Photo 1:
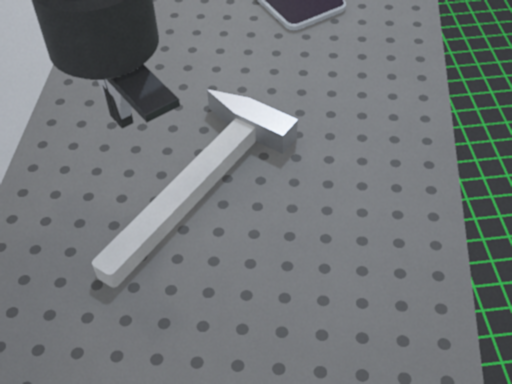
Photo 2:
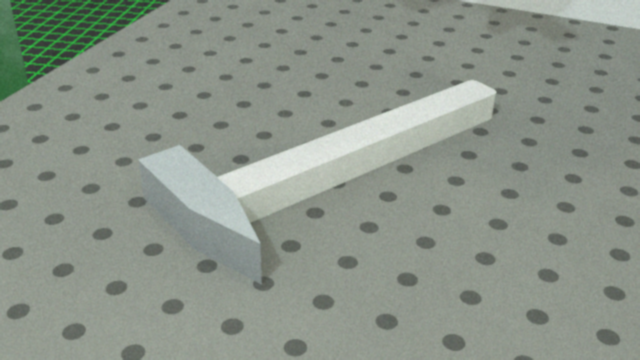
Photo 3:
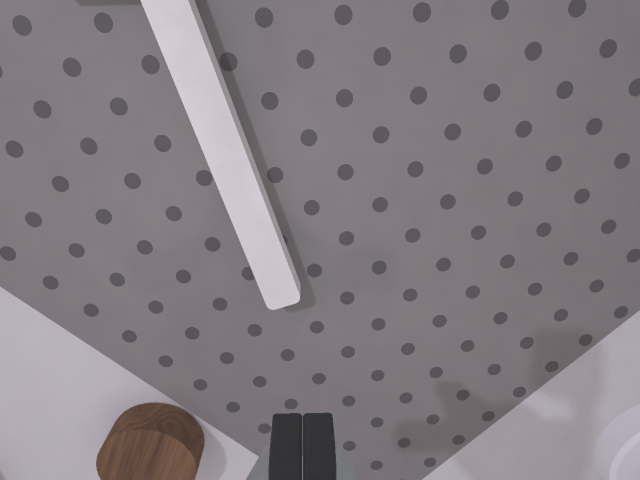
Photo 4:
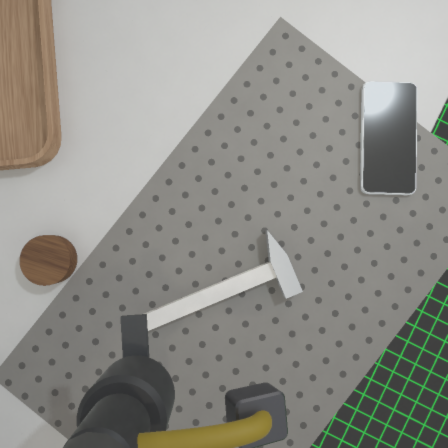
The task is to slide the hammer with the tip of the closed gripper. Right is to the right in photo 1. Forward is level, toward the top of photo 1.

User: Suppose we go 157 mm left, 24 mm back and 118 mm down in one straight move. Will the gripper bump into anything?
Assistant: No
